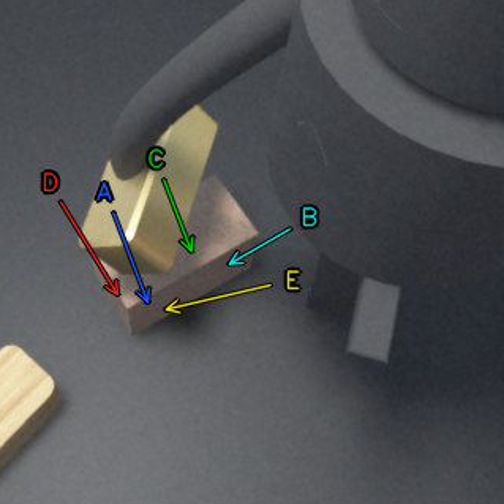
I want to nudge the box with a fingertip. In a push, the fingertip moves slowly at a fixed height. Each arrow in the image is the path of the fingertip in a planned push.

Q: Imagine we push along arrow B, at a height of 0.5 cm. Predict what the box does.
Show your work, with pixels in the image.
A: The push goes from [290, 228] to [229, 263].
In the image, it goes mostly left.
The center of mass is at [173, 255]. Projected to the push's height, it's at [173, 267].
The push's line passes below the center of mass.
Pushing left, below the center of mass, turns it clockwise.
Answer: It slides, and turns clockwise by about 10° (seen from above).
